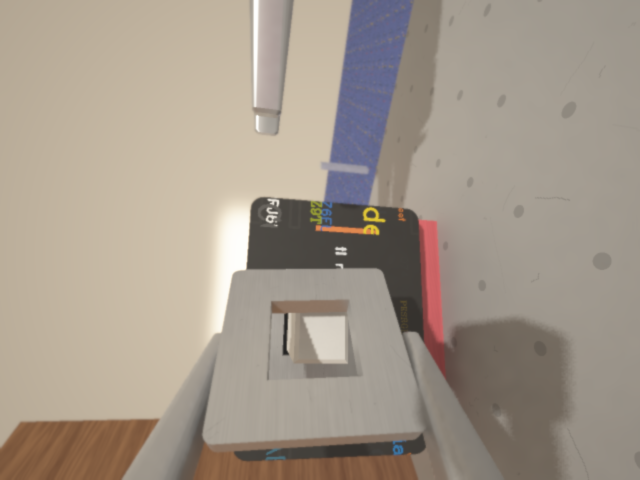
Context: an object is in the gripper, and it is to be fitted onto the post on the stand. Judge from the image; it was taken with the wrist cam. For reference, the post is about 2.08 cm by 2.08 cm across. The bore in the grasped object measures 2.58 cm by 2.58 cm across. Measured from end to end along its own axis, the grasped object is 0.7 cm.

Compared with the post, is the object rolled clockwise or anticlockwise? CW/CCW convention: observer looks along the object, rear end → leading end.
Anticlockwise
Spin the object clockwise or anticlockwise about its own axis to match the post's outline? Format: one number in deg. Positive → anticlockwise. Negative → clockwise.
-2
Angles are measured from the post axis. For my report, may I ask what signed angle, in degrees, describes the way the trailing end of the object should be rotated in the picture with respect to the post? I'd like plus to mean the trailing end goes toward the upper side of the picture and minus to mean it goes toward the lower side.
-35°
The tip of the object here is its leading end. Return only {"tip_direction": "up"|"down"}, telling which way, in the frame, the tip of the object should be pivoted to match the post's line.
{"tip_direction": "up"}
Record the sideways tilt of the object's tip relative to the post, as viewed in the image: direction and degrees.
Right, 4°
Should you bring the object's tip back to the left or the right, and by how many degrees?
The left, 4°
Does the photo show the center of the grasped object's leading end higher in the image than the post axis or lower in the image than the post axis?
Lower
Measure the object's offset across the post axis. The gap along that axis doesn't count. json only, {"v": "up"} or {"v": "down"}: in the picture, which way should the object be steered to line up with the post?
{"v": "up"}
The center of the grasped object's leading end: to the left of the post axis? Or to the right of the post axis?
Left
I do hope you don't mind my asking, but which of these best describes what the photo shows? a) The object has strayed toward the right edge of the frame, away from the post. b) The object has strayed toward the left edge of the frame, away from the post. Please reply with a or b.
b
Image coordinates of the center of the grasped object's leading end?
(311, 347)
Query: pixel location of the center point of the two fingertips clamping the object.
(315, 340)
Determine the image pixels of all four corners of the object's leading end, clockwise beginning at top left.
(235, 282), (377, 280), (422, 439), (206, 453)
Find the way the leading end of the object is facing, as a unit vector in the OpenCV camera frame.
[-0.06, 0.72, 0.69]
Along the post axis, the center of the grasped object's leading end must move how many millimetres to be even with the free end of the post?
Hard to tell from nearly end-on: about 13 to 26 mm. A look from the side would settle it.
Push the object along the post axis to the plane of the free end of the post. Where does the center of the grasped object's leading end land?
(305, 341)
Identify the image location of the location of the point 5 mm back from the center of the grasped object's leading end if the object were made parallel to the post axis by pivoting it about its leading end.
(314, 348)
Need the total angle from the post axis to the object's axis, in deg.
35°
